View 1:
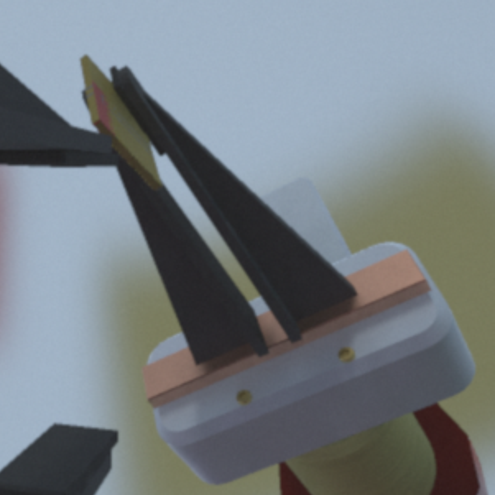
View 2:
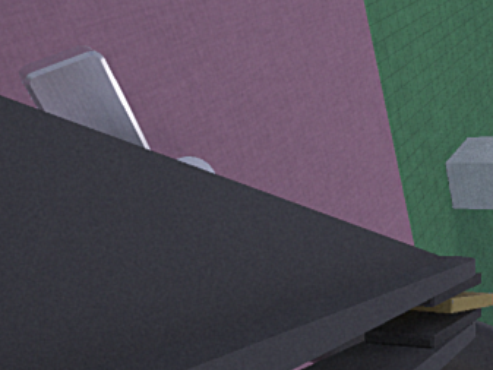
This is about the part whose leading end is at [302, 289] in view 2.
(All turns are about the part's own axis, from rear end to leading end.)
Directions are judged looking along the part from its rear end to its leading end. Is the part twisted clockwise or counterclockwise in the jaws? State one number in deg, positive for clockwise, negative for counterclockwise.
7
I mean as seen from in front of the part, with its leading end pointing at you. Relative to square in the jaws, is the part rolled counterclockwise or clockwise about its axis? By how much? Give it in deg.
Counterclockwise, 7°
